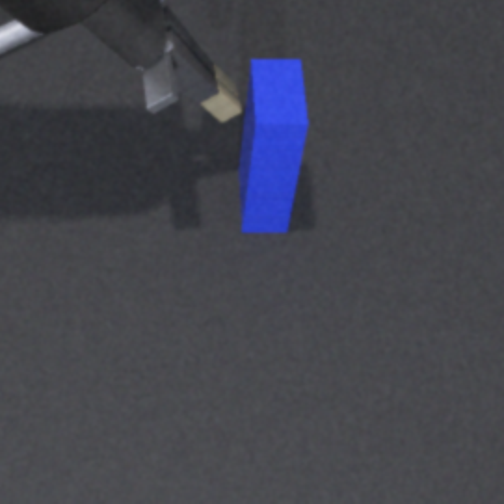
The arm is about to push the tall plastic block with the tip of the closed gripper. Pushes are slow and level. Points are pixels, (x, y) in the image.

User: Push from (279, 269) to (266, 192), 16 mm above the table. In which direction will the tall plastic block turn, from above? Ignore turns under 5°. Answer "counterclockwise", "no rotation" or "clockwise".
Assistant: no rotation
